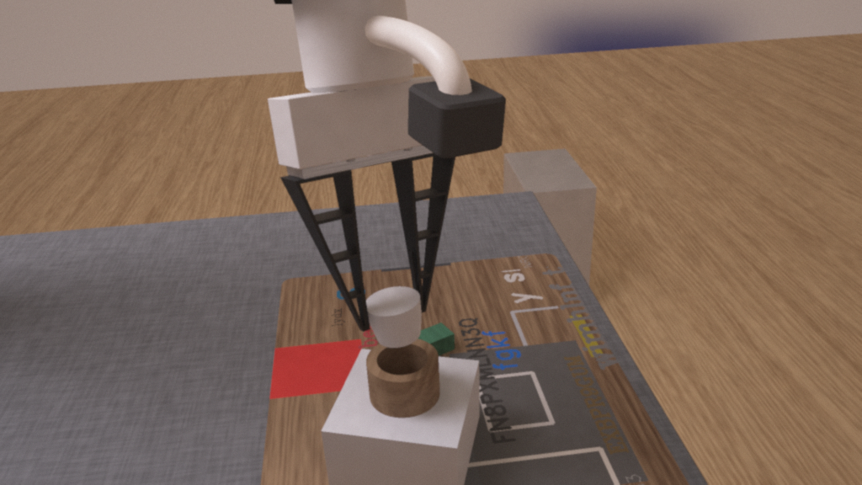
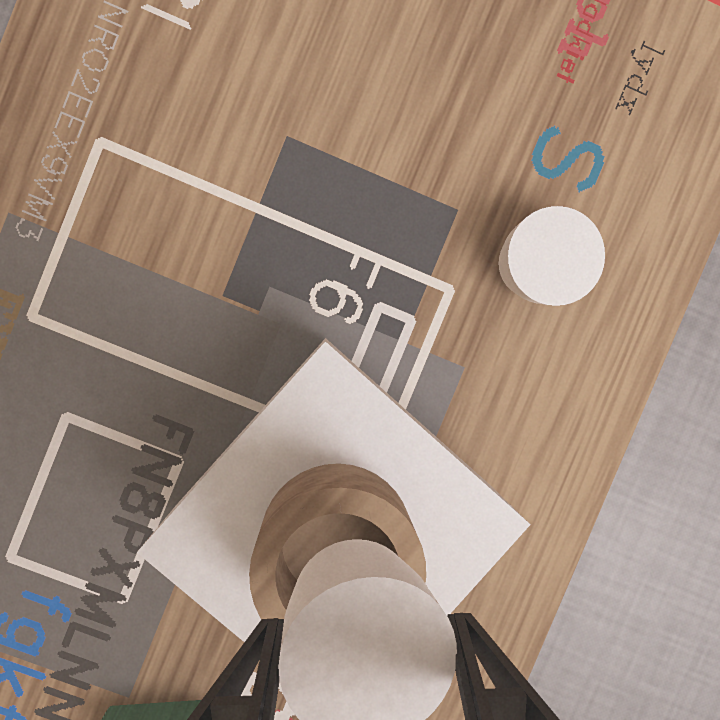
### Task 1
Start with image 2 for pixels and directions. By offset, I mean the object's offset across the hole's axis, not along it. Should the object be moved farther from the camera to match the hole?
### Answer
Yes

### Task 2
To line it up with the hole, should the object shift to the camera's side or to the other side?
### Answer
the other side

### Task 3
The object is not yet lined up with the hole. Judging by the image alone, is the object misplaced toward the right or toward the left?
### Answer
Toward the right

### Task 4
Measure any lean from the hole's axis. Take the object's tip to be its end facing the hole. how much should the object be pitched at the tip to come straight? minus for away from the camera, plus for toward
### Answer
-5.0°

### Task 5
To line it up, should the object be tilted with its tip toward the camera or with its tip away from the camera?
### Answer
Tilt it 5.0° with its tip away from the camera.

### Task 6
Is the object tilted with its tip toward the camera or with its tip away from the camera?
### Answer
It's tilted 5.0° with its tip toward the camera.

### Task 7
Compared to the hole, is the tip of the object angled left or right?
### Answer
Left.
